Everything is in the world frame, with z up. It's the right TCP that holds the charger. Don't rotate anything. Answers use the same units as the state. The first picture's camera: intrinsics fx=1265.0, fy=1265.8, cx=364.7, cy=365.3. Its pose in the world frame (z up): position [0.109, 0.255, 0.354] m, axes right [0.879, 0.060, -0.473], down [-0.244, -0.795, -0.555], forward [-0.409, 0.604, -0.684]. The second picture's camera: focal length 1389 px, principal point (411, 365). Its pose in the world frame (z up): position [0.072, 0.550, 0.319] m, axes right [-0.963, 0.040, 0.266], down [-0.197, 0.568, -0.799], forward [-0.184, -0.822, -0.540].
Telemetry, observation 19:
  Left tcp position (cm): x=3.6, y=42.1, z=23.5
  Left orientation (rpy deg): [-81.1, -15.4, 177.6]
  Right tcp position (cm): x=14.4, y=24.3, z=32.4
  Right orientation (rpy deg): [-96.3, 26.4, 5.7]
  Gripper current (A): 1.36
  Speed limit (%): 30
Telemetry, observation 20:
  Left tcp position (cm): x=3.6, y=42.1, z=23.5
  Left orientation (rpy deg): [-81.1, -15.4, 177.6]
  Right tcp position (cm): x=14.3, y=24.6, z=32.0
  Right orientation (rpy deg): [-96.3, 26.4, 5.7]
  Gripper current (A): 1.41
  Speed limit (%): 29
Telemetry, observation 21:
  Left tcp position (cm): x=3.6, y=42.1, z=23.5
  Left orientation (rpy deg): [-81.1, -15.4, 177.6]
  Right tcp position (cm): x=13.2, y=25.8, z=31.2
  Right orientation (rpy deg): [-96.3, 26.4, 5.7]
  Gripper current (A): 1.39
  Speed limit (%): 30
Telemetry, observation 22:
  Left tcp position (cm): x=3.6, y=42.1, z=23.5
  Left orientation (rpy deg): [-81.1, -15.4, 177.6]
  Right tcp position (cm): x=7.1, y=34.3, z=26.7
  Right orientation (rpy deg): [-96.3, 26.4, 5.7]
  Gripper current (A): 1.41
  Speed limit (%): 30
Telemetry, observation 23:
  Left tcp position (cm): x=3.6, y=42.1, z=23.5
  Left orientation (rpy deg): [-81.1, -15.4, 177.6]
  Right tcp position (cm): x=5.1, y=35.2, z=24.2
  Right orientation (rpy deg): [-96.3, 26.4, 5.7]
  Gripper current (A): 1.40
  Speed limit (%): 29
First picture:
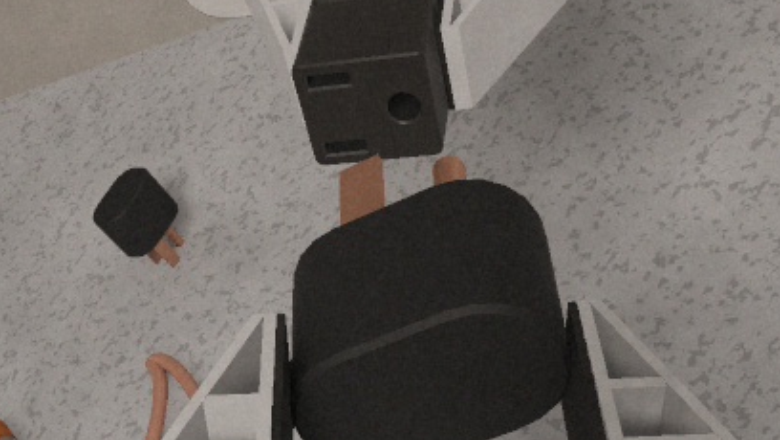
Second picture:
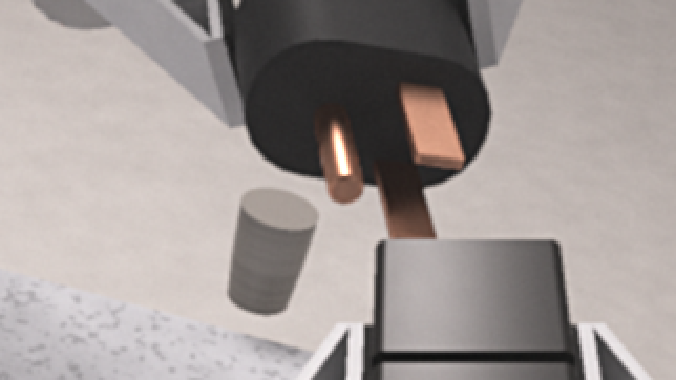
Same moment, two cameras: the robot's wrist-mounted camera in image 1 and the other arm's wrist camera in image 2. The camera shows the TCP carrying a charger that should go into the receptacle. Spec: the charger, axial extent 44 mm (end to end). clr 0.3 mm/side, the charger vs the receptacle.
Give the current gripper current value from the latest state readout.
1.40 A
